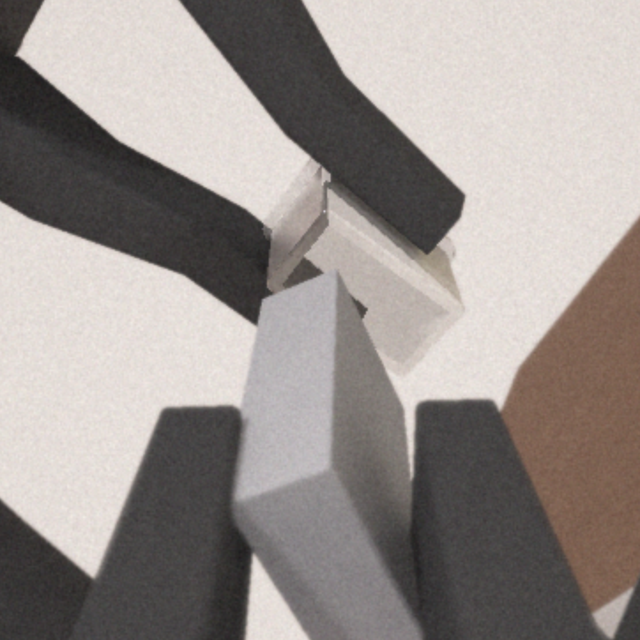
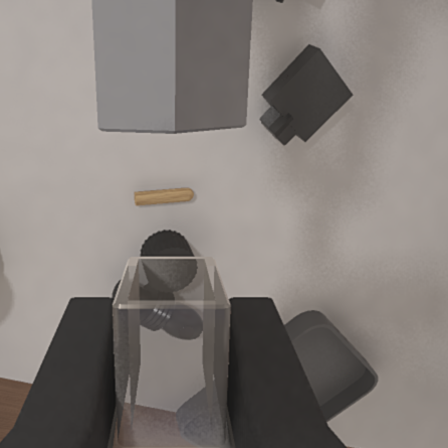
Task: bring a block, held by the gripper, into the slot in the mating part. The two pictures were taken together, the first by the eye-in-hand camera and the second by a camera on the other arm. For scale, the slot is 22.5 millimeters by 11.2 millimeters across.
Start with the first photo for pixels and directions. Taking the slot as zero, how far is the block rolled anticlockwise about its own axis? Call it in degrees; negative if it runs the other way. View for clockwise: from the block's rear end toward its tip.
-28
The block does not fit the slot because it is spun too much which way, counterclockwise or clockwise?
clockwise
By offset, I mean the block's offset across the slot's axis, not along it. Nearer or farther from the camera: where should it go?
farther
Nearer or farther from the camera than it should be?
nearer
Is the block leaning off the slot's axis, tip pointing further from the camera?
Yes
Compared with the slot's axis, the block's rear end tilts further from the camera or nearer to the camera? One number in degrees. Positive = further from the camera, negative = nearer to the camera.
-2
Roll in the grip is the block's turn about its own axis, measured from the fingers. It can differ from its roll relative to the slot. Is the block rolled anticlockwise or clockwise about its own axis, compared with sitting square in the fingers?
Anticlockwise
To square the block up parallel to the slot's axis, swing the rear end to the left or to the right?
Right
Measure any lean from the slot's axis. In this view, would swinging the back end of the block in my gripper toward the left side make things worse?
Yes
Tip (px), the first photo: [336, 354]
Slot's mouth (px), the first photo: [366, 298]
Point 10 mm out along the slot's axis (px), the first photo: [370, 331]
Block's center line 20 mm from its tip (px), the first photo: [333, 444]
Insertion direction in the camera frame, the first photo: [-0.01, -0.54, 0.84]
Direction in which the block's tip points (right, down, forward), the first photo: [0.03, -0.52, 0.86]
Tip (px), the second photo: [179, 129]
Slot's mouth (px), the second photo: [171, 276]
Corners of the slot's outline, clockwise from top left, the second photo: [138, 258], [204, 258], [215, 300], [127, 300]
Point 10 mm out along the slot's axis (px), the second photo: [171, 208]
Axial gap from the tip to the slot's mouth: 20.7 mm
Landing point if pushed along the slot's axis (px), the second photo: [179, 287]
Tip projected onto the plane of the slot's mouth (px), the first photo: [332, 283]
